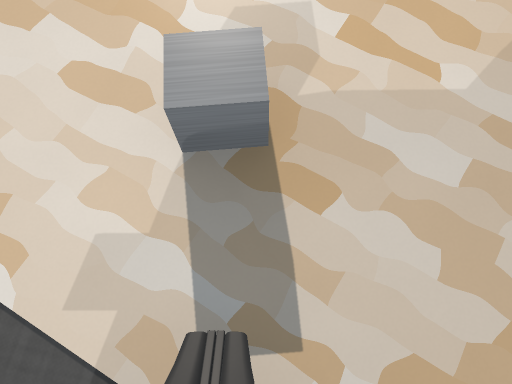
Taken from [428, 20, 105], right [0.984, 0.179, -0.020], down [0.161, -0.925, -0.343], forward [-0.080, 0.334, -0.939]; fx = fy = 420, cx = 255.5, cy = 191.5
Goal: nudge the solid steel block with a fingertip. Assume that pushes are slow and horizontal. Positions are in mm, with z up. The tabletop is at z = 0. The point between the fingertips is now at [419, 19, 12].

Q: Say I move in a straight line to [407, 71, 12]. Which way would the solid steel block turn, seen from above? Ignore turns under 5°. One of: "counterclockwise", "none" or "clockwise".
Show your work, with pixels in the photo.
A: The push goes from [217, 341] to [217, 118].
In the photo, it goes mostly up.
The center of mass is at [219, 93].
The push's line passes through the center of mass.
Pushing up, through the center of mass, slides it with almost no turn.
Answer: none
